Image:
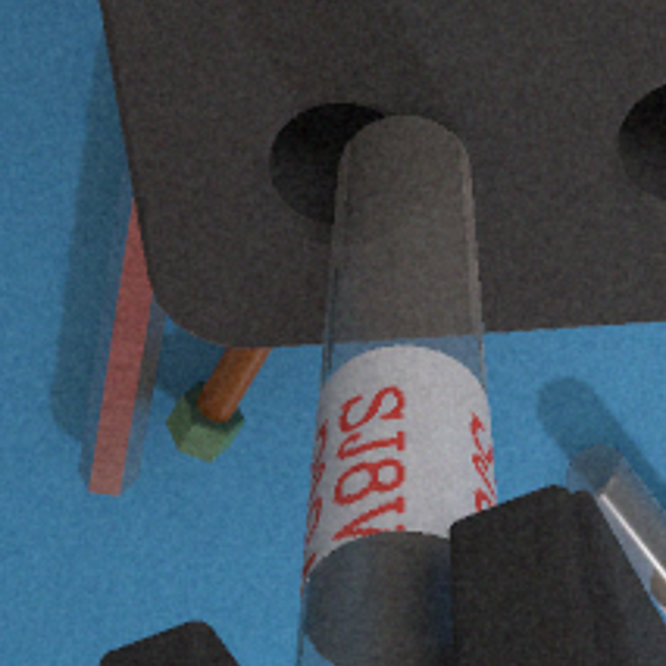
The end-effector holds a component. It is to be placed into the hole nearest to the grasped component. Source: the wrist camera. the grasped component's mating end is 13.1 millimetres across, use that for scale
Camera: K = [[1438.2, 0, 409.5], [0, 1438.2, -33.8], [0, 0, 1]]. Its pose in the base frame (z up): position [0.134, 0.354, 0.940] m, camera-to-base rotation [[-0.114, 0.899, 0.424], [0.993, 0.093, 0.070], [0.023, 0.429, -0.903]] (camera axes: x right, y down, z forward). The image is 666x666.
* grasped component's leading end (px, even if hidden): x=404, y=168
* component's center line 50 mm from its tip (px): x=402, y=548
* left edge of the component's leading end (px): x=345, y=167
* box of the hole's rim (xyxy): [267, 110, 413, 233]
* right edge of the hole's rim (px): x=413, y=172
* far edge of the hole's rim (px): x=341, y=233
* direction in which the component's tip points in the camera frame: [0.00, -0.38, 0.92]
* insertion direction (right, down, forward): [-0.02, -0.43, 0.90]
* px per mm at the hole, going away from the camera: 8.4

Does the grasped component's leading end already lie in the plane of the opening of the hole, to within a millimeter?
yes
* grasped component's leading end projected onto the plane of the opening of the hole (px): x=404, y=165

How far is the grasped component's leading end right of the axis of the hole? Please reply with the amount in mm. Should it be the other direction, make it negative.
6

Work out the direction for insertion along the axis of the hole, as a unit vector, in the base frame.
[0.00, 0.00, -1.00]

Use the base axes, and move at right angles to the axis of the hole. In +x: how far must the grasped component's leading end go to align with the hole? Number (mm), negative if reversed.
1

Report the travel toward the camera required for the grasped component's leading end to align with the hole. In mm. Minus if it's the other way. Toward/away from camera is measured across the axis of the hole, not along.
-1

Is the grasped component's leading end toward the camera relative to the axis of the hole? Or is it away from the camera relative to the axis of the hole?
toward

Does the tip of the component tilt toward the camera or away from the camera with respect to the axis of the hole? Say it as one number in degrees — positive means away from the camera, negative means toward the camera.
2.8

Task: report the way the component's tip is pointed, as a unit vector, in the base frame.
[0.05, 0.03, -1.00]

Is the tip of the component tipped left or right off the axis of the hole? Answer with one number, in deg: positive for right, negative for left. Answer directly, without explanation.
1.4

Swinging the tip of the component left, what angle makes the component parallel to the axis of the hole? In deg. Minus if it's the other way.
1.4

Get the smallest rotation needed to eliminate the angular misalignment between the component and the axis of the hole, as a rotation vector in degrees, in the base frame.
[-2, 3, 0]
